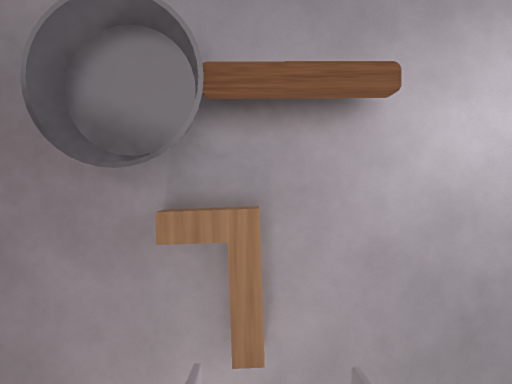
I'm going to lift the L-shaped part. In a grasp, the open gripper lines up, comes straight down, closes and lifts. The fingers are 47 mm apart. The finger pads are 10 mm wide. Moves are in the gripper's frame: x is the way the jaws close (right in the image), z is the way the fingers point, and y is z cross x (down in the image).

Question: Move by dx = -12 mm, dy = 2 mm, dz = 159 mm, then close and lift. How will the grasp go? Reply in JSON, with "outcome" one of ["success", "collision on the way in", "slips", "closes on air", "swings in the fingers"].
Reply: {"outcome": "success"}

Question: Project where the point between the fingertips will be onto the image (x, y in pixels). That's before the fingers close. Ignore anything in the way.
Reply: [245, 267]

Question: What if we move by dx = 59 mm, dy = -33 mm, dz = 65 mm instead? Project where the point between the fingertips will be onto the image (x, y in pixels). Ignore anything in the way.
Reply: [387, 245]

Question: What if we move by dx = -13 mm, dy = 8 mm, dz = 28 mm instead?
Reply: [236, 359]

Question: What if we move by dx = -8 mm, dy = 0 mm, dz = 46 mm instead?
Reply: [249, 322]

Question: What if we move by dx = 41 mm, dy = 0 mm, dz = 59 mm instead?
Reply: [354, 315]
